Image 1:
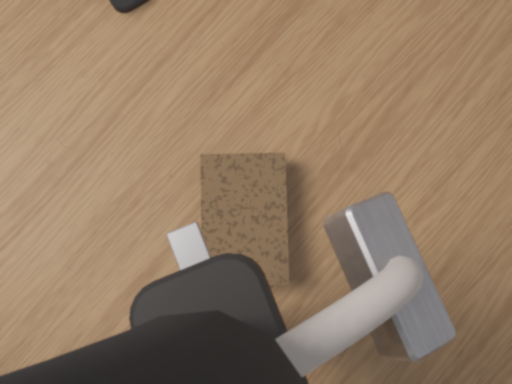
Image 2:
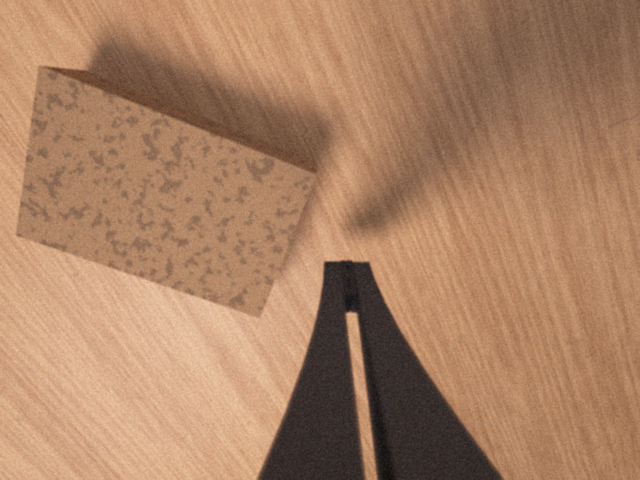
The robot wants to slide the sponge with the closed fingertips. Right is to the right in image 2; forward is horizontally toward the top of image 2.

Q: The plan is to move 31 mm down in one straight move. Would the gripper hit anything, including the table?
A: Yes.
